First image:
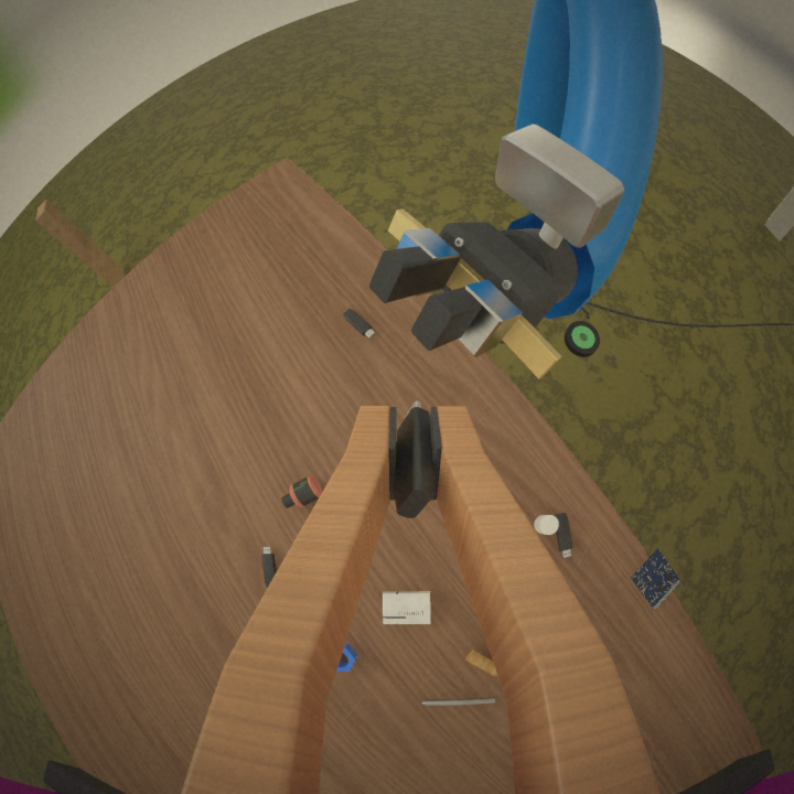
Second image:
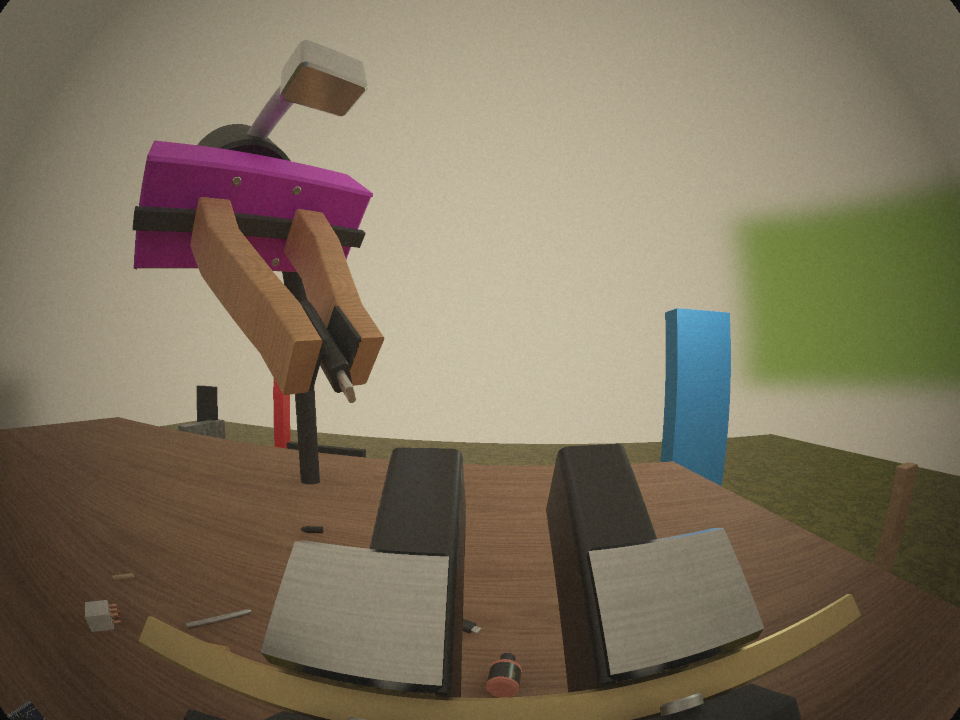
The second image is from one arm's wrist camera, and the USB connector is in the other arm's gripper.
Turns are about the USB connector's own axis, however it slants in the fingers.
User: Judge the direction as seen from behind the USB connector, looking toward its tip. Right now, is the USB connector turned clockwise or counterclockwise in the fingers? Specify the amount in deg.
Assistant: clockwise, 26.9°
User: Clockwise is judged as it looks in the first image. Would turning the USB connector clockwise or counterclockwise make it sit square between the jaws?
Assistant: counterclockwise
